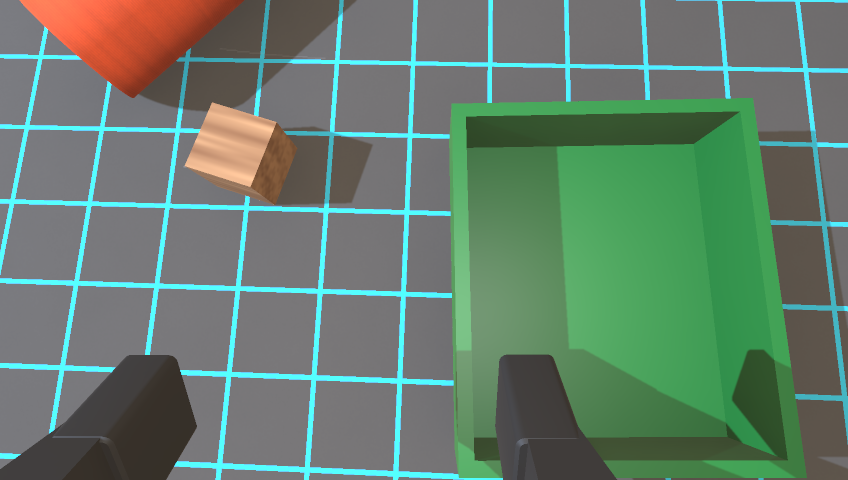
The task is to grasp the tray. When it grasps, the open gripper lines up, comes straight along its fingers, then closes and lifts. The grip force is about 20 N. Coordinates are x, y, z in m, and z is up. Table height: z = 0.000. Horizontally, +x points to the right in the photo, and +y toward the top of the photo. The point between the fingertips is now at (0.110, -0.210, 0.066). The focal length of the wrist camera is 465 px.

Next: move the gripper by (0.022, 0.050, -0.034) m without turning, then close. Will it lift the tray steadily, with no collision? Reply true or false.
false

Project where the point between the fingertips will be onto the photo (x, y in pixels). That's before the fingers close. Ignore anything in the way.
(454, 179)

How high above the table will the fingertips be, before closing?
0.032 m
